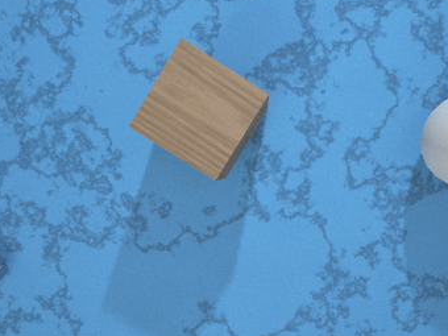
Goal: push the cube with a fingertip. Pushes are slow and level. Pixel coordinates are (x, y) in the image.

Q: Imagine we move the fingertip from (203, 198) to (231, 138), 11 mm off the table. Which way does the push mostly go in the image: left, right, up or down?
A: up

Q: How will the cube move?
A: It slides, and turns counterclockwise by about 30° (seen from above).
